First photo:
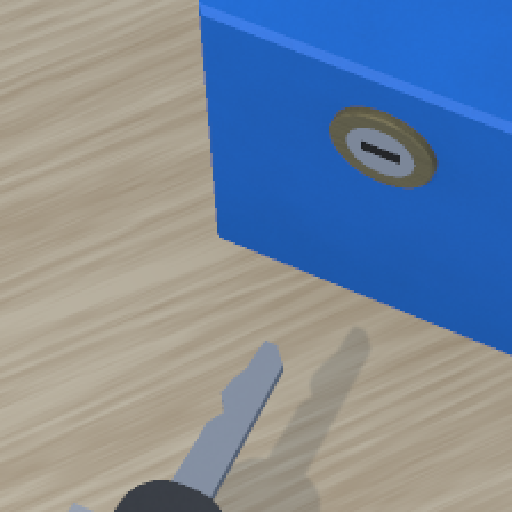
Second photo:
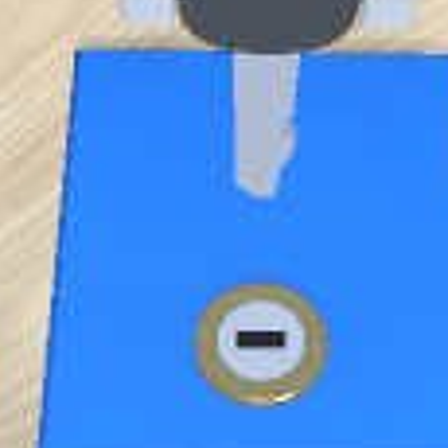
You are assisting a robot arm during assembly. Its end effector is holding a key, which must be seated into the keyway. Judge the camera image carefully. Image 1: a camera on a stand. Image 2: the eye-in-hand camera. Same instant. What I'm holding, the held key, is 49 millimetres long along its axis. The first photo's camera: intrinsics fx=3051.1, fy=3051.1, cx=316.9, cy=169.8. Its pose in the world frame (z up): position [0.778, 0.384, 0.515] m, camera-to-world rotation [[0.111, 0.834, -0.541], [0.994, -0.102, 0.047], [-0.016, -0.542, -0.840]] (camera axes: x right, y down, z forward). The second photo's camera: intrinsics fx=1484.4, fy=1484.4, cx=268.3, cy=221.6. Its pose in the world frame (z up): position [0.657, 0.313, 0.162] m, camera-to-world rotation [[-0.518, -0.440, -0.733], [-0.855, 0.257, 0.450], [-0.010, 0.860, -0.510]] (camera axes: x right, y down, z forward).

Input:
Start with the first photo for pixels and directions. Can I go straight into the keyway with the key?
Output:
Yes. It's lined up and straight, so slide it straight in.
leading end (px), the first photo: (271, 346)
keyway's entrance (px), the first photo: (380, 152)
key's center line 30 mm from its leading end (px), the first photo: (192, 489)
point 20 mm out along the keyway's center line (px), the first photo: (331, 239)
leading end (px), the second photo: (265, 188)
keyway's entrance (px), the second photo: (261, 340)
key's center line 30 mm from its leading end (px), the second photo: (267, 43)
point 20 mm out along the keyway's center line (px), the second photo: (262, 277)
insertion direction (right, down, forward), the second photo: [-0.01, 0.51, 0.86]
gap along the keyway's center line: 43.7 mm
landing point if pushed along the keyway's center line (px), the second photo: (261, 340)
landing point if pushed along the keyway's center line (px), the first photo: (379, 152)
